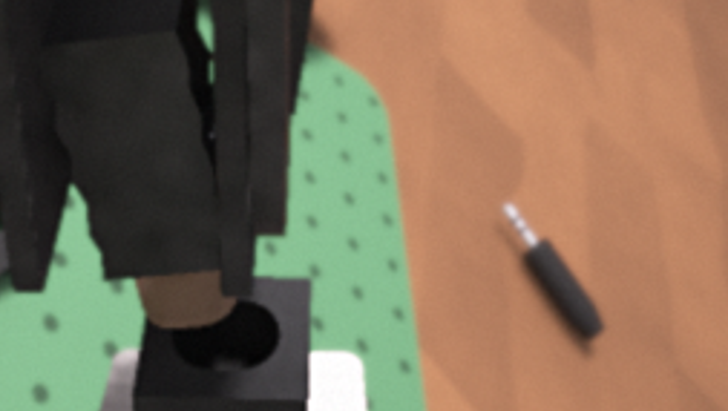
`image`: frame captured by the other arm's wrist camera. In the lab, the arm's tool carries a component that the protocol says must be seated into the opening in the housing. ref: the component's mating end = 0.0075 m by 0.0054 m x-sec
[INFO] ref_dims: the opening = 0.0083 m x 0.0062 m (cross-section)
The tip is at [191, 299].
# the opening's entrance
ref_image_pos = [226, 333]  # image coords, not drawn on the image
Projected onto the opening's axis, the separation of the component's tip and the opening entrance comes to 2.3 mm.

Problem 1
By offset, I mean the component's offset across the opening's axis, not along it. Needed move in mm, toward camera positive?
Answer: 2 mm

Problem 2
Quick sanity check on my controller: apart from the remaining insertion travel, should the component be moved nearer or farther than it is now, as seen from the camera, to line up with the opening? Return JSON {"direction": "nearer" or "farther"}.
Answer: {"direction": "nearer"}

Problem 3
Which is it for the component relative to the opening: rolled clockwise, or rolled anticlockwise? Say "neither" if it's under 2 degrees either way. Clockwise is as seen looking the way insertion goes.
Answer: neither

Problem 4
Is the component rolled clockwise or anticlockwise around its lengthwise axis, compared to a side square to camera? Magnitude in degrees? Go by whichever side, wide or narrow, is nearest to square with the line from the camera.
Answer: Clockwise, 18 degrees

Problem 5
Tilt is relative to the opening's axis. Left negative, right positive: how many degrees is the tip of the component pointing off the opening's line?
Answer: 9°

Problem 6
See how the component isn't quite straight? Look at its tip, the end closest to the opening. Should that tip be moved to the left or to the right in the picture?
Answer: Left

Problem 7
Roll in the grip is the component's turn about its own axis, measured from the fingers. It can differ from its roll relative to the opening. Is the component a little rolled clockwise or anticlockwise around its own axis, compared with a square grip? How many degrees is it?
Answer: 0 degrees

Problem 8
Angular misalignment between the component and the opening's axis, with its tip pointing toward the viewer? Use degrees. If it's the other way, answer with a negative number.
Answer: 4
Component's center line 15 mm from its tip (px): [150, 146]
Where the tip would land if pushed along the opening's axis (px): [192, 319]
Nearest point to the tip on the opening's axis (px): [225, 313]
